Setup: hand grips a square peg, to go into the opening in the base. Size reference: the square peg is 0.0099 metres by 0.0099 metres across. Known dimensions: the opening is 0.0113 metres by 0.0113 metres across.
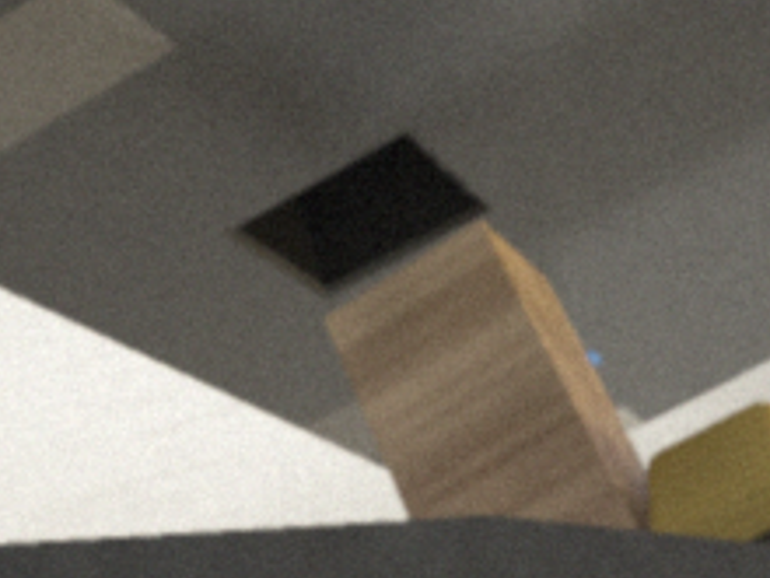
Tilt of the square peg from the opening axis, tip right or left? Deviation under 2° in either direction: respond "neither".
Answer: Left
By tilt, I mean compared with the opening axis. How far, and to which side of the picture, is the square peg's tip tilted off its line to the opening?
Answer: 4° to the left
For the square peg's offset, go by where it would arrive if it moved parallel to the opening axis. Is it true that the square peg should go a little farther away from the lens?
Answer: Yes
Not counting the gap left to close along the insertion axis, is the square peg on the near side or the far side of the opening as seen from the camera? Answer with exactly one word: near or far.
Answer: near
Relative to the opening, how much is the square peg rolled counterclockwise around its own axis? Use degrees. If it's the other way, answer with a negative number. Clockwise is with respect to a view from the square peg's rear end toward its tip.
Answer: 0
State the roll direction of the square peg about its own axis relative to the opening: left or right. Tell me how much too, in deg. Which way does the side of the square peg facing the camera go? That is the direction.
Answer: 0°
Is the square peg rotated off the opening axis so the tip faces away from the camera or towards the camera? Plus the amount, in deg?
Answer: 1° away
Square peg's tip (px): (439, 298)
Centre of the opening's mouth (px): (364, 220)
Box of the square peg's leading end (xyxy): [323, 219, 546, 367]
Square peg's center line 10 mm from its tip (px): (513, 453)
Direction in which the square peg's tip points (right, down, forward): [-0.40, -0.77, 0.50]
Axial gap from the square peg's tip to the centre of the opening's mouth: 8 mm
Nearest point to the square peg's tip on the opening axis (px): (405, 332)
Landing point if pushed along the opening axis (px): (396, 185)
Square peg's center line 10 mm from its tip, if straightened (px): (501, 459)
